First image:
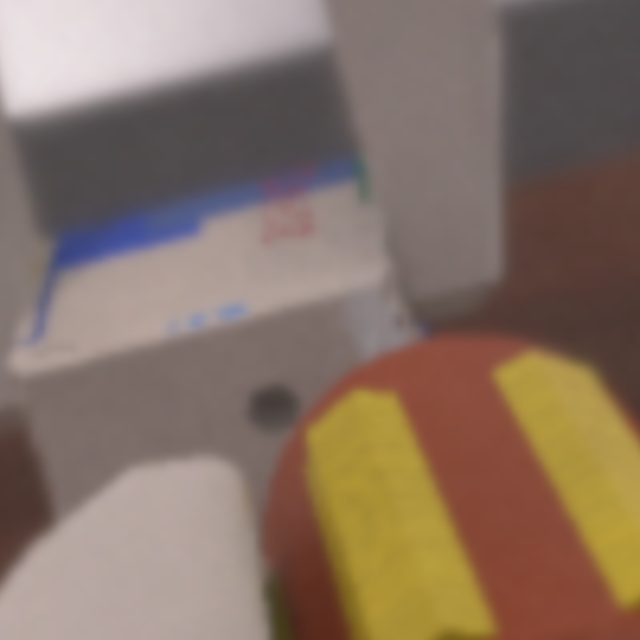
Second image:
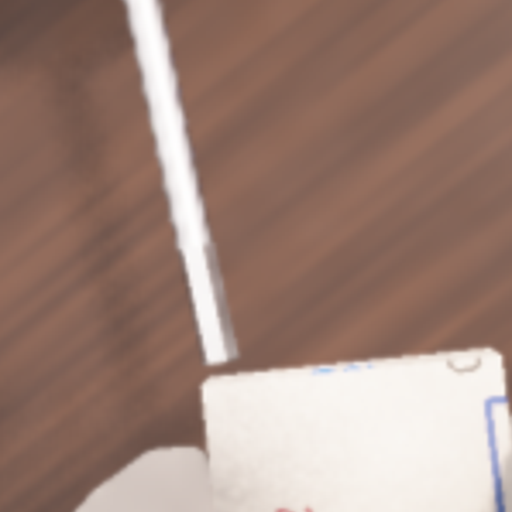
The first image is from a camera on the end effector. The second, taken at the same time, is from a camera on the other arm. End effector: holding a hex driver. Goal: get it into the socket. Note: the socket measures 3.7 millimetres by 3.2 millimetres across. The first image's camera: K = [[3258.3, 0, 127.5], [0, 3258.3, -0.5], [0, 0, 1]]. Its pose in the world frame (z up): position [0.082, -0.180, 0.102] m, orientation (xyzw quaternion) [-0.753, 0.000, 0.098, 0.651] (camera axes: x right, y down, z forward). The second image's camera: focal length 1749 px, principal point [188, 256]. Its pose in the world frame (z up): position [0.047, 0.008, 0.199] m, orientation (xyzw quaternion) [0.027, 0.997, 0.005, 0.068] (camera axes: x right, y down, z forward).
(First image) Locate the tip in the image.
[366, 308]
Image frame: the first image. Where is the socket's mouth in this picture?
[274, 409]
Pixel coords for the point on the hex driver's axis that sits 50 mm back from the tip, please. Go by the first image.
[476, 558]
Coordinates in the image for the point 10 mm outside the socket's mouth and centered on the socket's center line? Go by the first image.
[273, 469]
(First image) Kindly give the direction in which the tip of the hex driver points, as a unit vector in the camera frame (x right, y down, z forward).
[-0.03, -0.14, 0.99]
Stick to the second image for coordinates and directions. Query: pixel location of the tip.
[220, 362]
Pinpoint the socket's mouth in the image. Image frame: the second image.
[308, 369]
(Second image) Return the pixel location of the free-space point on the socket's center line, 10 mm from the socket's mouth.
[295, 256]
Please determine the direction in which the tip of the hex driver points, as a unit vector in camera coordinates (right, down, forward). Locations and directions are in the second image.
[0.21, 0.98, -0.03]
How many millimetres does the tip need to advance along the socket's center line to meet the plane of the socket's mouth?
1.2 mm
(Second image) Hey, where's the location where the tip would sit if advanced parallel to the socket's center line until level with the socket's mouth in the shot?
[222, 376]
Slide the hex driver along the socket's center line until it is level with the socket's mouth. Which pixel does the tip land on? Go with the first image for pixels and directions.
[366, 301]
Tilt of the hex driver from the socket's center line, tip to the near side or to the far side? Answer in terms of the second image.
far side
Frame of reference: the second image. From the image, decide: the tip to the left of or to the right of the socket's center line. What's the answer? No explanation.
left
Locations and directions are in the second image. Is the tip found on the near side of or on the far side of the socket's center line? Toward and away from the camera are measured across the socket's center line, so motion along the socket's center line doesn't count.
near side
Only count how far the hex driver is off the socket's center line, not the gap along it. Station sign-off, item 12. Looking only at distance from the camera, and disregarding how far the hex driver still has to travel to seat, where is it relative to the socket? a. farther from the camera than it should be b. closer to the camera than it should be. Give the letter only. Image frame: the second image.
b
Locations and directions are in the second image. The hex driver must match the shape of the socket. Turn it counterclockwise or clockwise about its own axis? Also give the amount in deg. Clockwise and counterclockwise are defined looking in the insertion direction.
Hard to tell from this view: somewhere between 3° clockwise and 29° counterclockwise. A closer look or another angle would help.
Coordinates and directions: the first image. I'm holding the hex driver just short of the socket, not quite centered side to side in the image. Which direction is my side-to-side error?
Rightward.
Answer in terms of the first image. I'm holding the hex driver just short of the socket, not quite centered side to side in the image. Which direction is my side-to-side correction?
Leftward.
